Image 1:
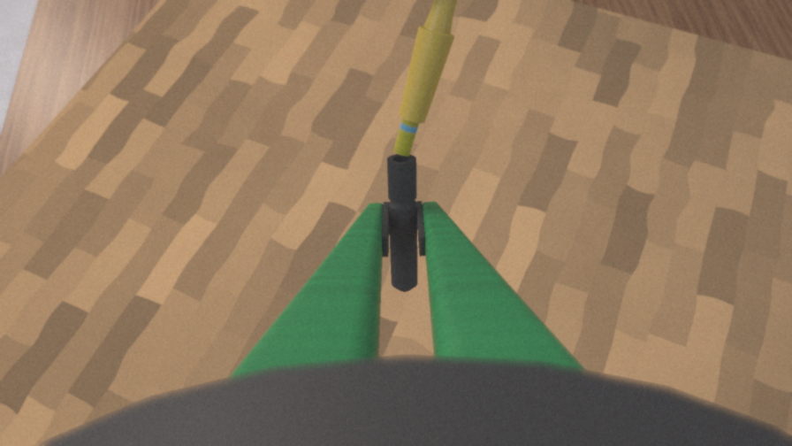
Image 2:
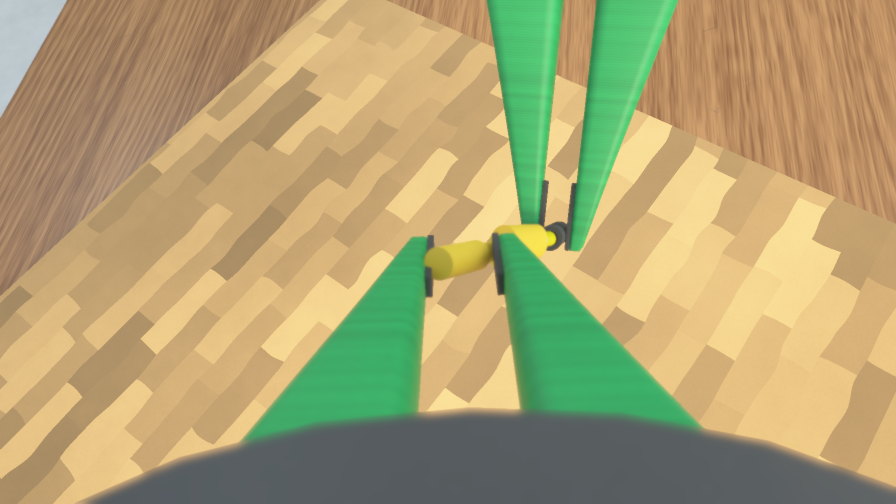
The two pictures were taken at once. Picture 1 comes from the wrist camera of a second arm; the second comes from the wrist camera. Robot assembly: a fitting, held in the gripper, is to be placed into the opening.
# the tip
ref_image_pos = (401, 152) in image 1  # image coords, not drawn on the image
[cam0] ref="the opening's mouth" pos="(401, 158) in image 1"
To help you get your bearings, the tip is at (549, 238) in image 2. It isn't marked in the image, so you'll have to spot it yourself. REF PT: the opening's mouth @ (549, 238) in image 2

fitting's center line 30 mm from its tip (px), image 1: (442, 11)
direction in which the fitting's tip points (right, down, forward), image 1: [-0.27, 0.88, 0.39]
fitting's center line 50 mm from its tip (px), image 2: (447, 261)
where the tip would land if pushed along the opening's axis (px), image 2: (549, 238)
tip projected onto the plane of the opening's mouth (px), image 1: (401, 159)

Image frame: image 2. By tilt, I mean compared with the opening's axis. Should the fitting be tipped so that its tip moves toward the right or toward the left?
Its tip should move toward the left.

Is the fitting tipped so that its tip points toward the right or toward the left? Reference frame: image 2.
Its tip points toward the right.

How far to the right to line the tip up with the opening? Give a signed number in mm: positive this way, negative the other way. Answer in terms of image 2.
0

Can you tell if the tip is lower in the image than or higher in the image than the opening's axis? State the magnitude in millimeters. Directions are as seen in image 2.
0 mm

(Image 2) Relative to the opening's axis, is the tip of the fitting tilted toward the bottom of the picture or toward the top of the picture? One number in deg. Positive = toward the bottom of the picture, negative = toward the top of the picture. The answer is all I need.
-2.0

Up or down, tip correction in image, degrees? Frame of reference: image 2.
Down 2.0°

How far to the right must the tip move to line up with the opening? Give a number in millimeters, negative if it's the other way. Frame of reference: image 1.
0
